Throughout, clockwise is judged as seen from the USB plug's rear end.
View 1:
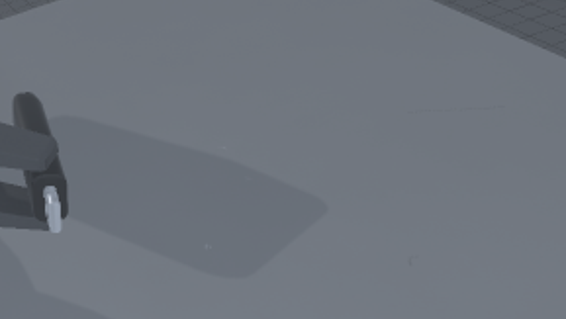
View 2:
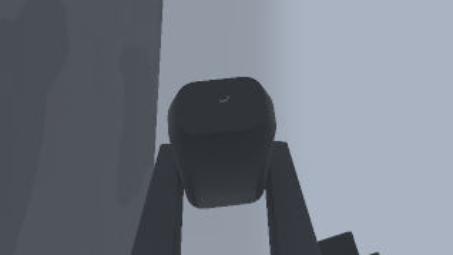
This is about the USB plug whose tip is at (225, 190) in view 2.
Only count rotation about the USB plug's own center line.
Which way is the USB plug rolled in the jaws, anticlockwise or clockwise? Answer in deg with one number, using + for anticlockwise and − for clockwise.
5
